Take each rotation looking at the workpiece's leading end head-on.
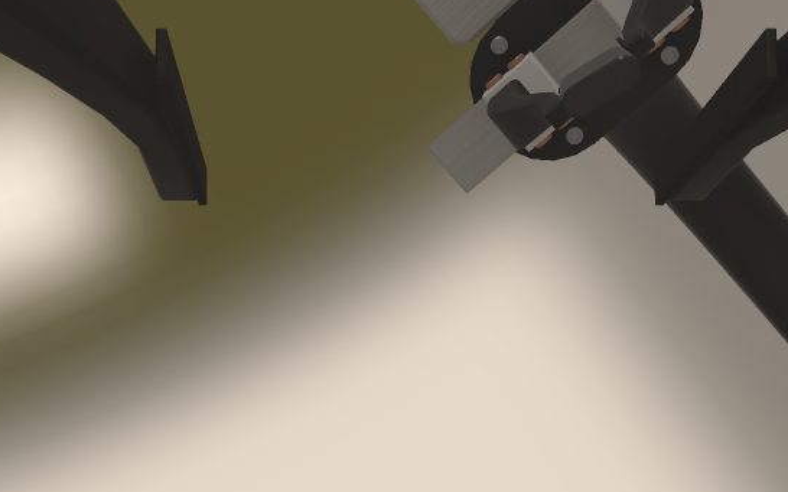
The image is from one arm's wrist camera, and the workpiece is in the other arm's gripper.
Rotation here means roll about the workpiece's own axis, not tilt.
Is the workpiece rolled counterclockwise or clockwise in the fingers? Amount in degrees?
clockwise, 9°
